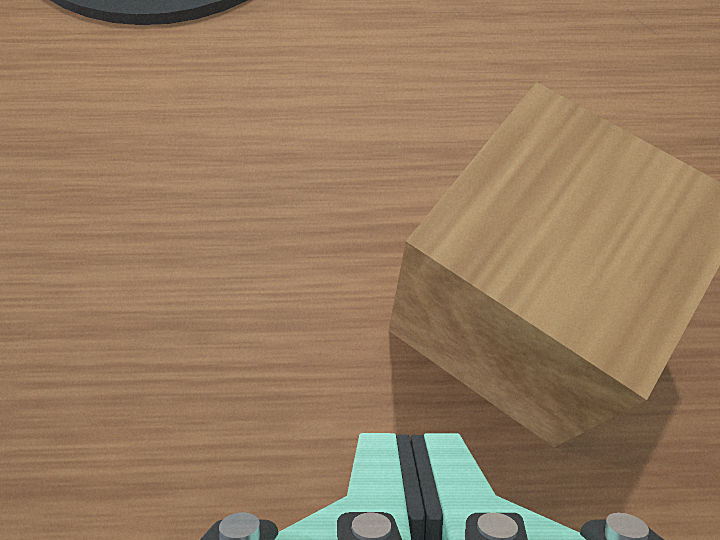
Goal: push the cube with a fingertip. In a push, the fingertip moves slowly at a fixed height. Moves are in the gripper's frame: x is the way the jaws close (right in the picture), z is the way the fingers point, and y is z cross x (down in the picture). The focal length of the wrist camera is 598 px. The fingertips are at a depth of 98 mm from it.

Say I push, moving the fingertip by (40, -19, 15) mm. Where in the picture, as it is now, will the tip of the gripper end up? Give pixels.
(623, 336)

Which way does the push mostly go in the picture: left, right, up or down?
right

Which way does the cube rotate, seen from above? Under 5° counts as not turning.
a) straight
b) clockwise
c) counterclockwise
c

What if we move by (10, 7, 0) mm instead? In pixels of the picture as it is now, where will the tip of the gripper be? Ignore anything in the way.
(469, 511)

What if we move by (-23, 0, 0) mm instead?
(265, 475)

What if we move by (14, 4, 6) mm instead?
(481, 476)
